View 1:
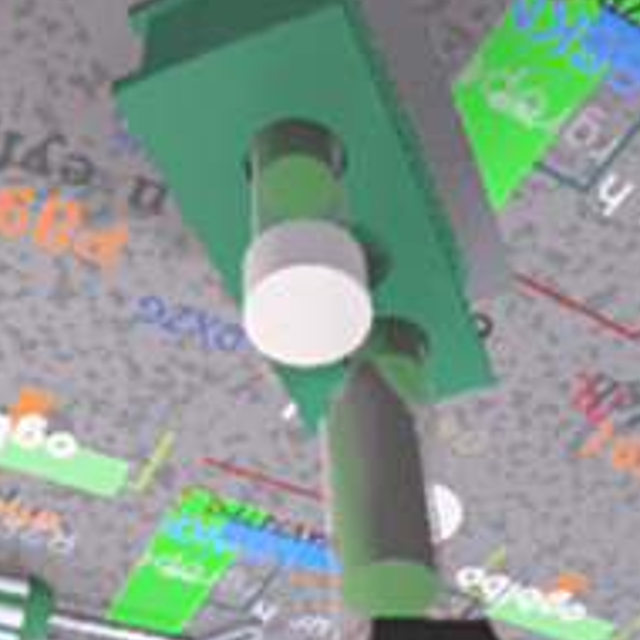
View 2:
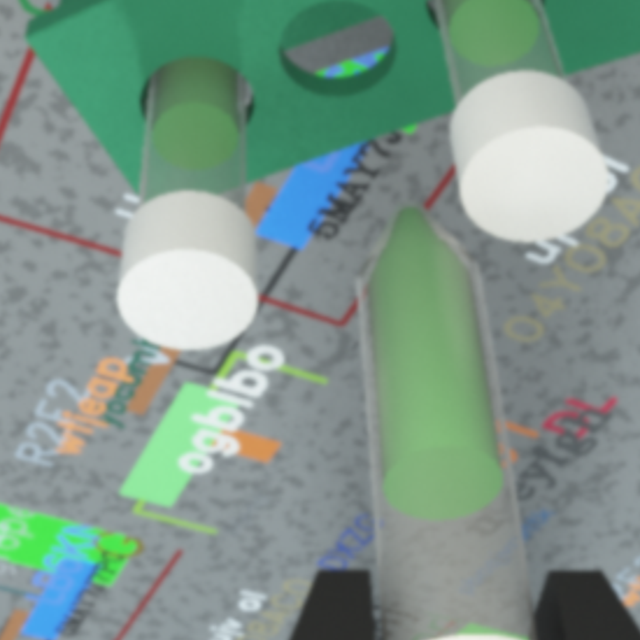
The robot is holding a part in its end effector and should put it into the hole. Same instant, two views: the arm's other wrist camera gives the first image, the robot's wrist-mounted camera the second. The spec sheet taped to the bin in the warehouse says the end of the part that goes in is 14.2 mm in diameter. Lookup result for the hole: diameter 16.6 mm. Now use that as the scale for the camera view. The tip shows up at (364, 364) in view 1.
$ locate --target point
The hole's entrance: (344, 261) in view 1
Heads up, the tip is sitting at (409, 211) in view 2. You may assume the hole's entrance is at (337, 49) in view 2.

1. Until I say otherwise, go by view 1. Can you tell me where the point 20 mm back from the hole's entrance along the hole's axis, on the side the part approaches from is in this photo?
(353, 332)
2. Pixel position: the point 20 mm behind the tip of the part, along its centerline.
(376, 461)
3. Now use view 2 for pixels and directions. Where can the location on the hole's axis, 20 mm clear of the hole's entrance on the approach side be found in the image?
(345, 132)
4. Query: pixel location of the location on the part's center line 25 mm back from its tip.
(428, 361)
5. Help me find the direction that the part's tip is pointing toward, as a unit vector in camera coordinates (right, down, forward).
[0.00, -0.84, 0.55]
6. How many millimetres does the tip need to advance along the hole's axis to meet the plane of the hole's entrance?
36.1 mm
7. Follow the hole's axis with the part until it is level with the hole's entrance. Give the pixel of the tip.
(386, 50)
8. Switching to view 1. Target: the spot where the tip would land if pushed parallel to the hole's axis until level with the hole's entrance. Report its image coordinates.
(347, 229)
